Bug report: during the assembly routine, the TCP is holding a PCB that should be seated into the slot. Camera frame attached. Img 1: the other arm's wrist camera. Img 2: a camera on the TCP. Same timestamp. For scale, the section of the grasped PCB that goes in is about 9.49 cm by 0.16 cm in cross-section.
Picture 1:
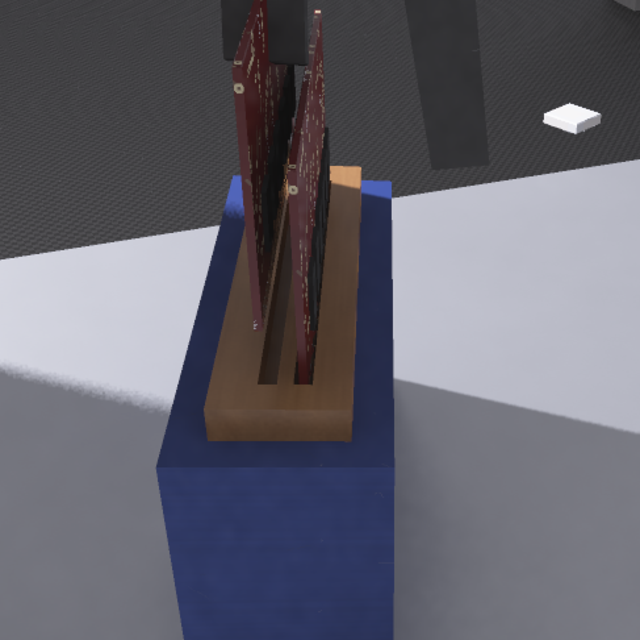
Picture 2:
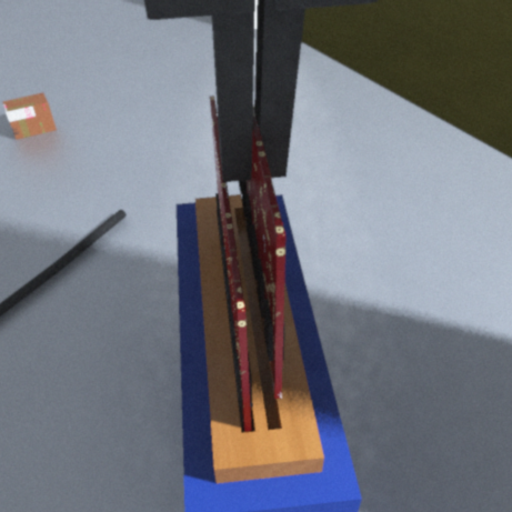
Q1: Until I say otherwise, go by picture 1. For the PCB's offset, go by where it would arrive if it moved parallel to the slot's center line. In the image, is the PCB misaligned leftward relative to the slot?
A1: Yes
